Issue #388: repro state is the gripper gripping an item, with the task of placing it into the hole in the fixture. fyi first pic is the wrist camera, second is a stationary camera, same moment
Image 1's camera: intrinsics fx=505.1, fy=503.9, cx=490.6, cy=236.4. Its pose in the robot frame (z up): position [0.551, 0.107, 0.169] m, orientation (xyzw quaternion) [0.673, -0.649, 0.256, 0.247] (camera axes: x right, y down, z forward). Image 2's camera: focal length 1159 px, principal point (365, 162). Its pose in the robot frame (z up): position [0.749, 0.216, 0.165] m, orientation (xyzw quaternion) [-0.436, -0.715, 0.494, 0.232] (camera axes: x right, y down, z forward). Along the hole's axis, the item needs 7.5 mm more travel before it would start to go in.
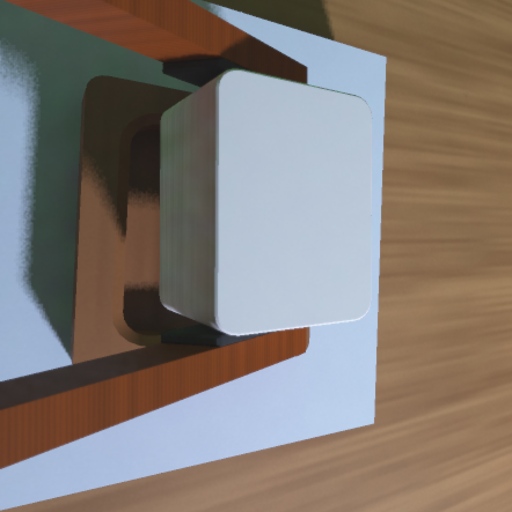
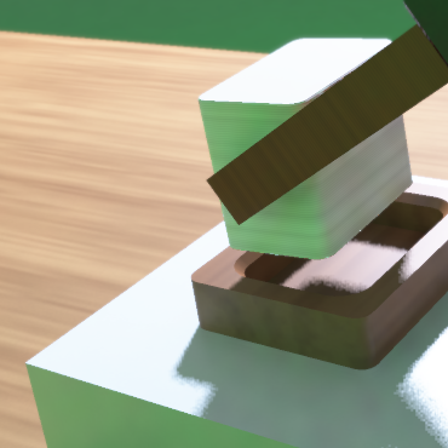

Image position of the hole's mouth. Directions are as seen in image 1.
(212, 231)
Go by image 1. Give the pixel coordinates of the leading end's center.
(232, 211)
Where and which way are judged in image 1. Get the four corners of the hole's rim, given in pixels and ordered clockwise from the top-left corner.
(132, 118), (285, 142), (278, 327), (122, 339)
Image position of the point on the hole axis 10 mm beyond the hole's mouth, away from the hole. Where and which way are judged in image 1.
(224, 231)
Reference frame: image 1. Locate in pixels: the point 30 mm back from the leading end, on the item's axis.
(290, 206)
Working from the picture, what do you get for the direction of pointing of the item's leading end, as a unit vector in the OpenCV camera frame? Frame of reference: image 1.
[-0.71, -0.01, 0.71]
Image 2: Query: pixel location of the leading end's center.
(324, 213)
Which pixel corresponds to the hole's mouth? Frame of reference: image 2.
(345, 235)
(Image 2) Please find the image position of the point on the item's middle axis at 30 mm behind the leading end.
(301, 89)
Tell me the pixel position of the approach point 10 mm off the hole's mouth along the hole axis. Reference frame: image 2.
(341, 196)
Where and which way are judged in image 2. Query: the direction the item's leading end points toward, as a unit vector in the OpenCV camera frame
[0.15, 0.92, 0.37]
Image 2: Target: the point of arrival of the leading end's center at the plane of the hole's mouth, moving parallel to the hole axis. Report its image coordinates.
(328, 242)
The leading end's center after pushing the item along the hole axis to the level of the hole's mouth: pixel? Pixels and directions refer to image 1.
(222, 212)
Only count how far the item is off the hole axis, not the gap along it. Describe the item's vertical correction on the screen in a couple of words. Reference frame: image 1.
Move it down
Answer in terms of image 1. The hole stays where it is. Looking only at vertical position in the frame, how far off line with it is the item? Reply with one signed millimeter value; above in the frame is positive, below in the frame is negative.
+4.4 mm
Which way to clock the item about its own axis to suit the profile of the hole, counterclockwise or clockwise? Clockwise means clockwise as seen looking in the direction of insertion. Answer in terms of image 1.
clockwise
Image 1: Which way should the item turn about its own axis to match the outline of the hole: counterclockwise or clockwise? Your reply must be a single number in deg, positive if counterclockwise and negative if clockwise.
-2
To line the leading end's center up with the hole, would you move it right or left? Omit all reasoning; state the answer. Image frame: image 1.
left
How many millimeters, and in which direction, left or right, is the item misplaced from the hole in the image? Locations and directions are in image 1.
2.2 mm, right
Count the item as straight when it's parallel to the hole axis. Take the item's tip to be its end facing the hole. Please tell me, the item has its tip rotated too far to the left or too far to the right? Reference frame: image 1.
Too far to the left.
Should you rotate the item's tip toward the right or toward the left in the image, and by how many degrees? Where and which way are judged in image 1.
Toward the right, 4°
